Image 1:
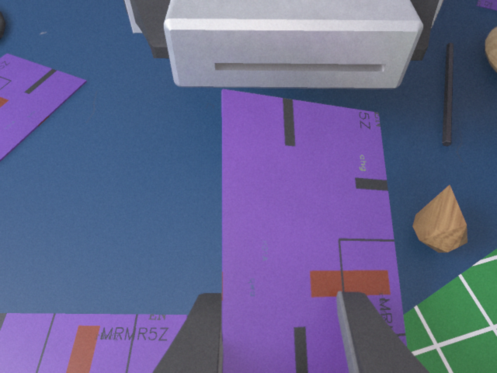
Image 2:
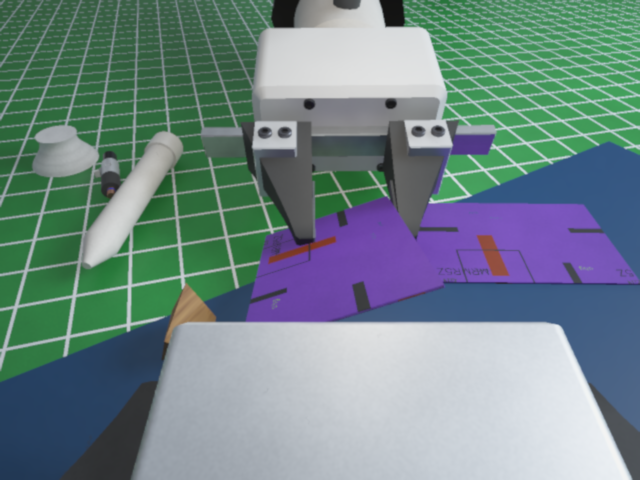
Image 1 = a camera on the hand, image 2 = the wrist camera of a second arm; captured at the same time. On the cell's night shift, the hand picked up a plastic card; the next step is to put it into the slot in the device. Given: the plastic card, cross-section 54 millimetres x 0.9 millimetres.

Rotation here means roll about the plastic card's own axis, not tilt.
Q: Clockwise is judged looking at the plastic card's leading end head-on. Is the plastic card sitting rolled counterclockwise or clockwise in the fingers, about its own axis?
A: counterclockwise
